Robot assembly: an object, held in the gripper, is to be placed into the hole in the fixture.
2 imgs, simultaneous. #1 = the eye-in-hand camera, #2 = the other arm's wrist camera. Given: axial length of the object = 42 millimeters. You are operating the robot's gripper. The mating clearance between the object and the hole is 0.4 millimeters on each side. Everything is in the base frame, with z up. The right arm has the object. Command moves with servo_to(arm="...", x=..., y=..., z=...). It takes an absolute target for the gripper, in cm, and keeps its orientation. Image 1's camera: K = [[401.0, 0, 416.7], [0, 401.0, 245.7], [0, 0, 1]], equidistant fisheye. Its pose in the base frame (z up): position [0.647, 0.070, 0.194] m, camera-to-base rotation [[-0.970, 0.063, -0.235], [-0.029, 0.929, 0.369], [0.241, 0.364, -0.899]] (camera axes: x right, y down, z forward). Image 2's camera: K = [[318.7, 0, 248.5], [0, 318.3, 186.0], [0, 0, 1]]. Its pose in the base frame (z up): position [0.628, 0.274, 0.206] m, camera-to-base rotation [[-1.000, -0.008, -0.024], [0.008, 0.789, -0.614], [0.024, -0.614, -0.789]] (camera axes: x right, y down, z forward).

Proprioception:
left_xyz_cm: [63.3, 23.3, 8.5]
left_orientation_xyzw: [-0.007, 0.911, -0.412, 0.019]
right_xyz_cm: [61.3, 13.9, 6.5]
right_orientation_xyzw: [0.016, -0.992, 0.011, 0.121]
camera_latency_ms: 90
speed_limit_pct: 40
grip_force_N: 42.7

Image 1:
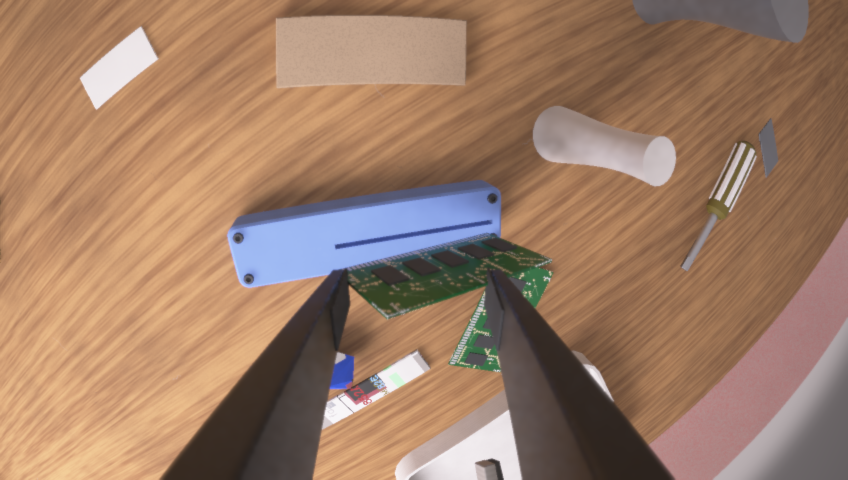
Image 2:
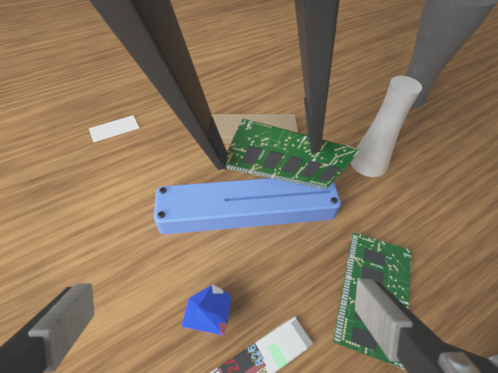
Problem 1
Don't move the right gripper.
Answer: servo_to(arm="right", x=61.3, y=13.9, z=6.5)
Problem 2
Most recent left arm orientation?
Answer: [-0.007, 0.911, -0.412, 0.019]
